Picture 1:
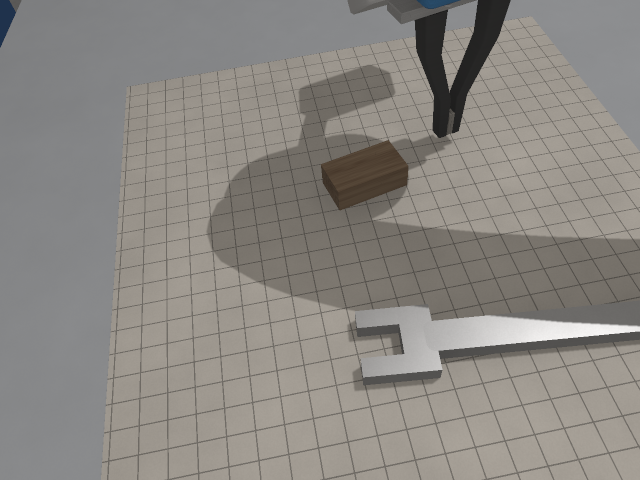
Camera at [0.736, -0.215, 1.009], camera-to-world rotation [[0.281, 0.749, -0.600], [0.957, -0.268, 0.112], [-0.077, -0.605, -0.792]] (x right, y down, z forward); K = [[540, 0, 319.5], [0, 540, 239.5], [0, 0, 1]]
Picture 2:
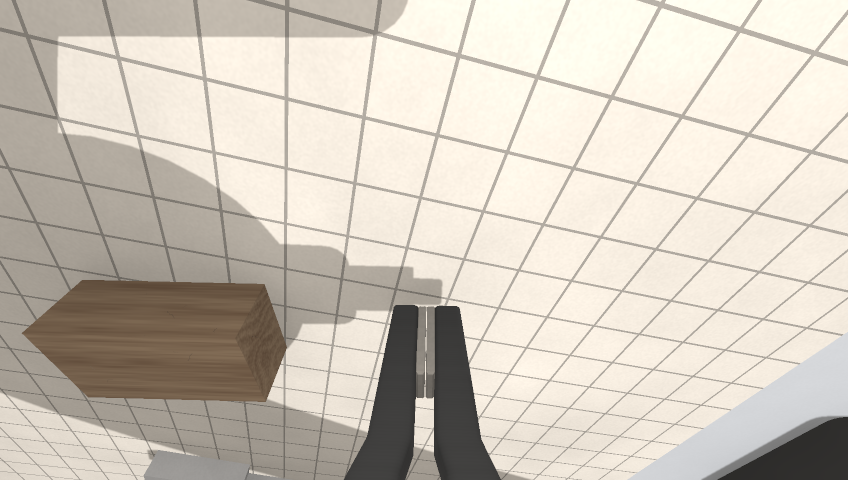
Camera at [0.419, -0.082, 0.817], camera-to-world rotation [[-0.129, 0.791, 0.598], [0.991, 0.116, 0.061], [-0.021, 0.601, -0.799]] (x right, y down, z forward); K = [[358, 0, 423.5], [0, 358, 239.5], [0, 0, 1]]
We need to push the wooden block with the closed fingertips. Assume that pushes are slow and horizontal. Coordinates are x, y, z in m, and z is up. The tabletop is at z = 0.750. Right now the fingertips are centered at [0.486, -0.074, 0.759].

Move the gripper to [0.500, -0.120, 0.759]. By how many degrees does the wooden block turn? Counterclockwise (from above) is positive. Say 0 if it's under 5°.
0

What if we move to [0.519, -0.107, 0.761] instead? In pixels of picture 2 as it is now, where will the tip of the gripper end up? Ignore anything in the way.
[298, 388]

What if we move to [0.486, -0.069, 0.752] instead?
[445, 300]

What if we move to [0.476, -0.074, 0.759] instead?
[432, 290]

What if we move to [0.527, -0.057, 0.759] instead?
[461, 410]

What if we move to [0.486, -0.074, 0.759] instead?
[426, 319]
